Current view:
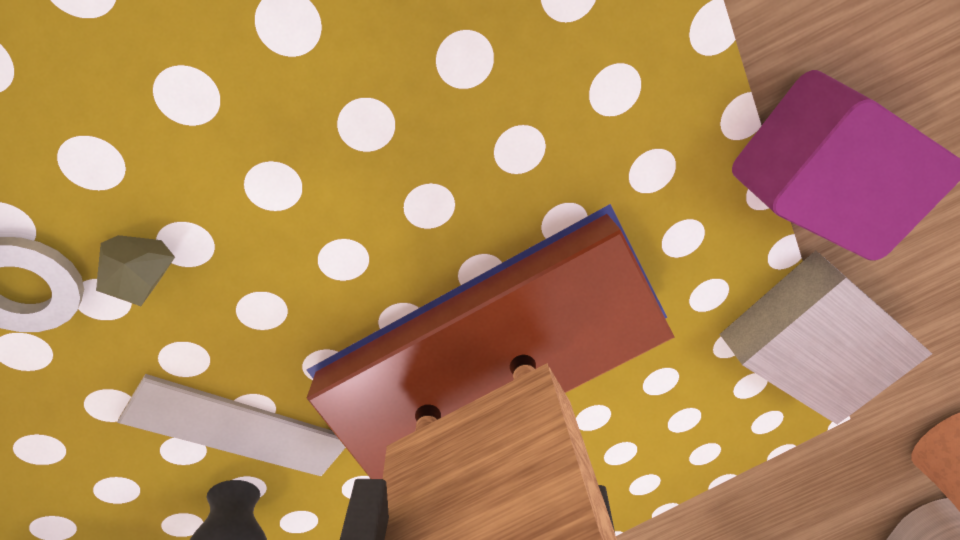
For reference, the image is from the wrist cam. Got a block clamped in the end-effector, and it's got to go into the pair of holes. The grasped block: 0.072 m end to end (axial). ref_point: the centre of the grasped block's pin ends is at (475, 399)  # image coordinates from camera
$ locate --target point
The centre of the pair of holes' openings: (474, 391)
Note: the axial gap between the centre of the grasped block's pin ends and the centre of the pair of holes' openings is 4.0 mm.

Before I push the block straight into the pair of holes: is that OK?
Yes. It's lined up and straight, so push it straight in.
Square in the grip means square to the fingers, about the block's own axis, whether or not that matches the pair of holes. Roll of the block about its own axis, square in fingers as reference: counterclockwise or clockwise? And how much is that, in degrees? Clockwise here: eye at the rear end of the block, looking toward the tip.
counterclockwise, 31°
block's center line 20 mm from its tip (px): (480, 447)
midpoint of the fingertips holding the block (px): (479, 501)
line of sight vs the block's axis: 33°
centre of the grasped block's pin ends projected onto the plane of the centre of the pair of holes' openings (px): (474, 391)
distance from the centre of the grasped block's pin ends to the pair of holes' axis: 0.0 mm
